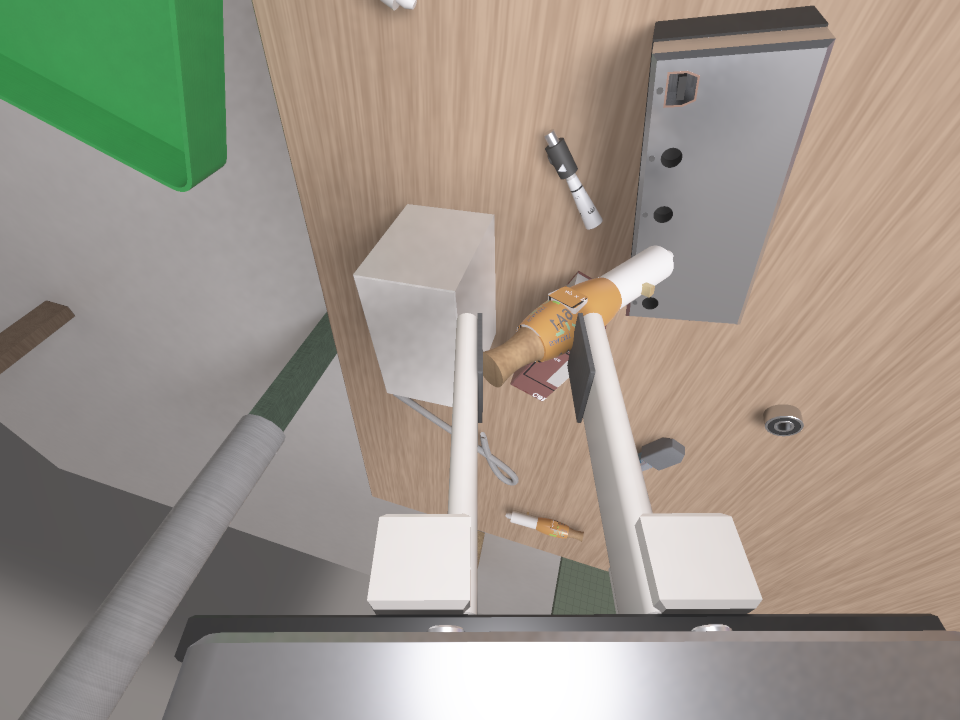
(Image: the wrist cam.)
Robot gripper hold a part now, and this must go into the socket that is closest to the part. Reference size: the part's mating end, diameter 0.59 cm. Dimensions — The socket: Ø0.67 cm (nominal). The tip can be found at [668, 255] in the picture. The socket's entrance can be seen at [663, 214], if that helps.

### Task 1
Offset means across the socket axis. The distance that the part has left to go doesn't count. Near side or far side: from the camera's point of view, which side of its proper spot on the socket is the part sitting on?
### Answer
Near side
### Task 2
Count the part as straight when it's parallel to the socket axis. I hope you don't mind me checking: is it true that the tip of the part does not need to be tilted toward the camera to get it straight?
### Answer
No
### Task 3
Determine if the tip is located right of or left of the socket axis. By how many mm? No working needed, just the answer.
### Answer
2.4 mm right
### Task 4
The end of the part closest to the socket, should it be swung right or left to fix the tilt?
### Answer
It should be swung left.
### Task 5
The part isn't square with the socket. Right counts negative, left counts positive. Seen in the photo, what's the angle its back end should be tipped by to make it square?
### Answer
-32°
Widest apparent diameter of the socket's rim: 20 px
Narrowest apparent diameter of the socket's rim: 16 px
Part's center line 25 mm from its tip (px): [619, 286]
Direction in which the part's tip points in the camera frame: [0.76, -0.47, 0.44]
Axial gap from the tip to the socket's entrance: 28.5 mm
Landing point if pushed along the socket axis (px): [670, 210]
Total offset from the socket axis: 2.8 mm
